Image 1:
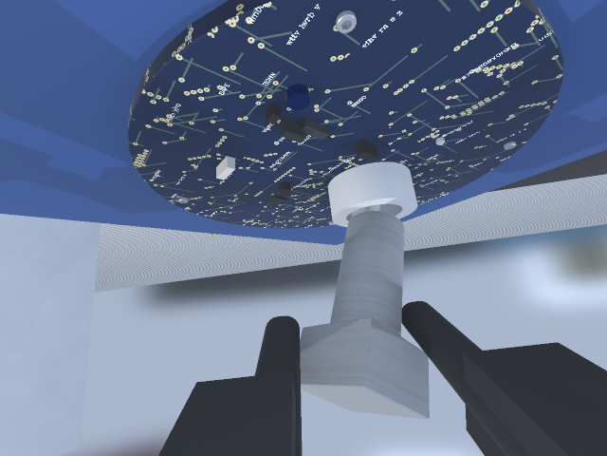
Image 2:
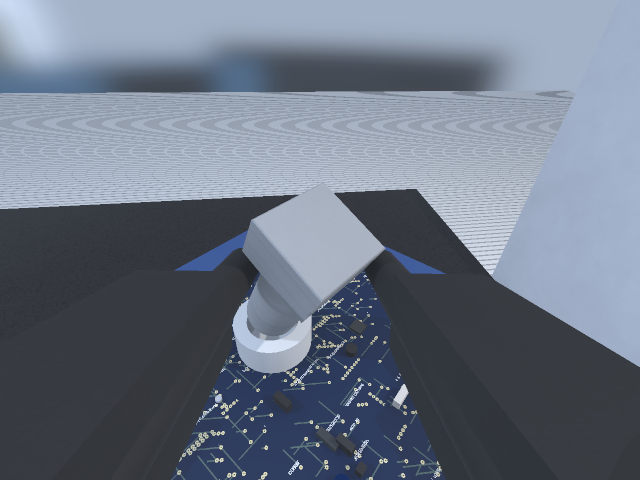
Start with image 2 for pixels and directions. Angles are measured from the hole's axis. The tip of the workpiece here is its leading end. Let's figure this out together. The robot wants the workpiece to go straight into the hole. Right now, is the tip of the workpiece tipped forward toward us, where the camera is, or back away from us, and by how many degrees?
Back away from us, 24 degrees.
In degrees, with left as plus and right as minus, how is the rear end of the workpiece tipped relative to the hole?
-14°
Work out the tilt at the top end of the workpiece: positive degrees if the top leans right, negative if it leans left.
+14°
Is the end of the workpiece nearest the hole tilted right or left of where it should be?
left
